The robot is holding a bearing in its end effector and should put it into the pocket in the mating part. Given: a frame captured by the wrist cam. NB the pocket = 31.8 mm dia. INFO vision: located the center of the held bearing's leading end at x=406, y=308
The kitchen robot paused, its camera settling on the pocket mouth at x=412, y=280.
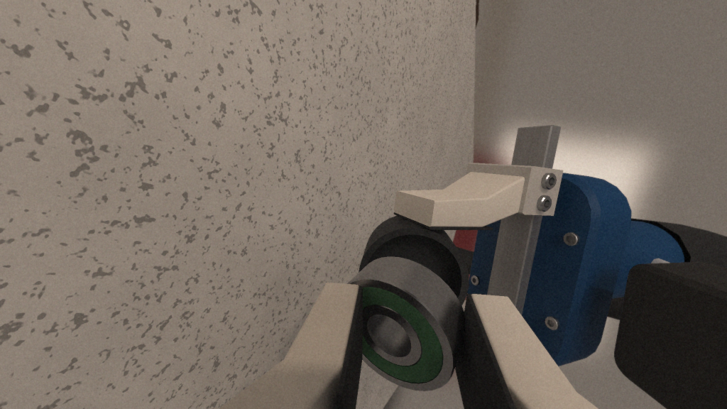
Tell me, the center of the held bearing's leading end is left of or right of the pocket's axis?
left
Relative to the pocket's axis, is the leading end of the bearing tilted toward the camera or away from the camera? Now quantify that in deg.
toward, 9°
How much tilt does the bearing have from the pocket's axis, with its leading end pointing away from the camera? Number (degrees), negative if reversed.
-9
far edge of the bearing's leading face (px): x=416, y=355
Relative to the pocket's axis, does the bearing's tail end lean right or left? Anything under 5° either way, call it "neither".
left
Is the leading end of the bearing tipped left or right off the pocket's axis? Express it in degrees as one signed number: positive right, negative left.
+28
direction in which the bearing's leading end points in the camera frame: [0.55, -0.33, 0.76]
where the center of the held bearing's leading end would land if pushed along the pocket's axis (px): x=404, y=280
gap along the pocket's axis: 18.1 mm
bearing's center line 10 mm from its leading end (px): x=389, y=334
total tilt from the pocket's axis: 29°
